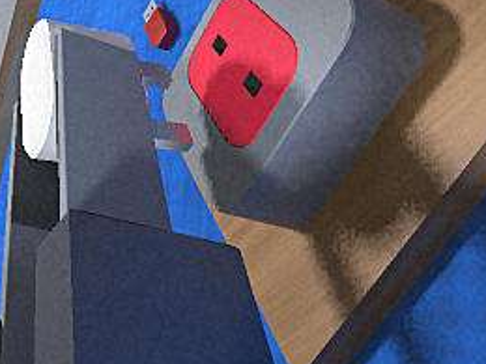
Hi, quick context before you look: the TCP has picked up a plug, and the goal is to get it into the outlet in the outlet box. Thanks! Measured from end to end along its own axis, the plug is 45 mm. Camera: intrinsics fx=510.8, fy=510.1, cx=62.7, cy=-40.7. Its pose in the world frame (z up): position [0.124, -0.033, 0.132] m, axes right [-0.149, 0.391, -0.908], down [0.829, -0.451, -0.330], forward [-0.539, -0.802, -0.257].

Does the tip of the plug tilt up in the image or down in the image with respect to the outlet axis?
up
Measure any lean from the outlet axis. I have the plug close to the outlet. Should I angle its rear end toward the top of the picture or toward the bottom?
Top
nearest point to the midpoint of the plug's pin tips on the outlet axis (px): x=196, y=50
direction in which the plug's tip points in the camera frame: [0.94, 0.22, 0.25]
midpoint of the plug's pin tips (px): x=178, y=106
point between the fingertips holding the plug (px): x=73, y=78
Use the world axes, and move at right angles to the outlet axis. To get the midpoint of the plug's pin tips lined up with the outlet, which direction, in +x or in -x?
-x
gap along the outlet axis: 13.7 mm
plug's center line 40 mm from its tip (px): x=48, y=85
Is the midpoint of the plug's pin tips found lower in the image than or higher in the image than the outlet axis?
lower
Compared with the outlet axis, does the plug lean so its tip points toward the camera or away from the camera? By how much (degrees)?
toward, 1 deg
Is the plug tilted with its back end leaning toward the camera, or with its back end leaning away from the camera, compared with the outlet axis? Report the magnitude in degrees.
away, 1 deg
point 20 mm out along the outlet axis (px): x=178, y=44
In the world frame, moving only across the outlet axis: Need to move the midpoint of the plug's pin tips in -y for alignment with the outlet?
no
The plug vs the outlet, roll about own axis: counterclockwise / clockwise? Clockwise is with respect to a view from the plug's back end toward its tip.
clockwise
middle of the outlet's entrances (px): x=234, y=63
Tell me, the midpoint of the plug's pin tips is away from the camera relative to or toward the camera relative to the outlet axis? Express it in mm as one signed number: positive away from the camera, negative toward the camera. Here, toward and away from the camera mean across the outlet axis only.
+1.9
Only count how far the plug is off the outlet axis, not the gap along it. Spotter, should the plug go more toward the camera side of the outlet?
Yes
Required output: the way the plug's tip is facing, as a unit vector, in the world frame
[-0.10, 0.07, -0.99]
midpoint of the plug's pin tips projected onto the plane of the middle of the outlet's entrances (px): x=216, y=117
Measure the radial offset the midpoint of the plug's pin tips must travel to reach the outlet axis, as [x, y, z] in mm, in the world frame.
[-14.7, 9.0, 0.0]
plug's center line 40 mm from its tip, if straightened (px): x=53, y=68
